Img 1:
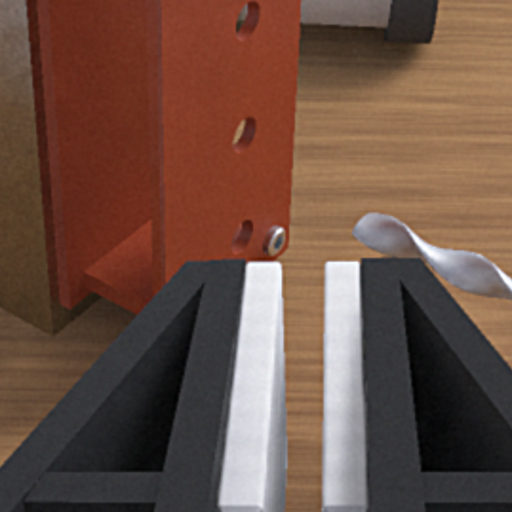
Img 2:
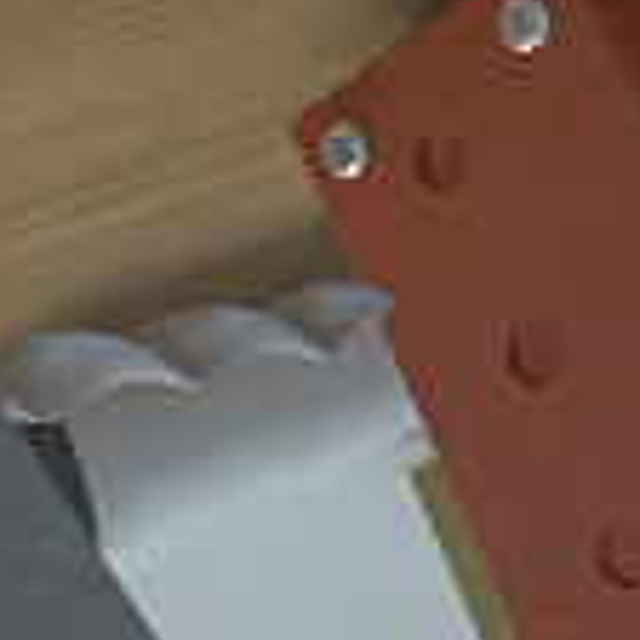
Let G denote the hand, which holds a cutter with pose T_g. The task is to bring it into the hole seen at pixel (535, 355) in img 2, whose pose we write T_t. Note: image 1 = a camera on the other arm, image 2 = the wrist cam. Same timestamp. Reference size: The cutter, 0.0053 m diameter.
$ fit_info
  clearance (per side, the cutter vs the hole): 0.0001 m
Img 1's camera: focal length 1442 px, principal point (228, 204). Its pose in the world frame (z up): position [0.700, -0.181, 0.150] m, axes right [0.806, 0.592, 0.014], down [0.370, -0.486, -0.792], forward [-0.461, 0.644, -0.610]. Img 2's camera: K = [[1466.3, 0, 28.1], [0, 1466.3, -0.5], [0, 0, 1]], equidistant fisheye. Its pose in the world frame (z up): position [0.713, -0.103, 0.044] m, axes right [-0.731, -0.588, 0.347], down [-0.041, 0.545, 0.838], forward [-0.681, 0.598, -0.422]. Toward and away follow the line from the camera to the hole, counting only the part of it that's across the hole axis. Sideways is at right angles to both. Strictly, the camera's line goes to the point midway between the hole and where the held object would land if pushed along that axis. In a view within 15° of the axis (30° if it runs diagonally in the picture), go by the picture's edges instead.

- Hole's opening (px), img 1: (244, 134)
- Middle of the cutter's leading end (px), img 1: (362, 224)
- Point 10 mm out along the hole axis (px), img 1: (304, 160)
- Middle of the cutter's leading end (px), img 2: (364, 312)
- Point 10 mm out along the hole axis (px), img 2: (476, 375)
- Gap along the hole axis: 20 mm
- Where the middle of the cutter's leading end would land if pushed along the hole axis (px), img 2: (494, 282)
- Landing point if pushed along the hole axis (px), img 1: (246, 173)
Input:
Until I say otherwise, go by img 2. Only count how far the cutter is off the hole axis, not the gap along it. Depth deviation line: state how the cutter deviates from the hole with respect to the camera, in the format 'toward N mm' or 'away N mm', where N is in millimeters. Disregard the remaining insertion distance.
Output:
away 2 mm
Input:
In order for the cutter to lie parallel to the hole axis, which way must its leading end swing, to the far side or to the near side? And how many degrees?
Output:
0.0°
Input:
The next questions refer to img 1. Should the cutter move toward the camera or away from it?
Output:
toward
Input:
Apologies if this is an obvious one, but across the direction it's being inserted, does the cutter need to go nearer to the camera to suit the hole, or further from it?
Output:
nearer
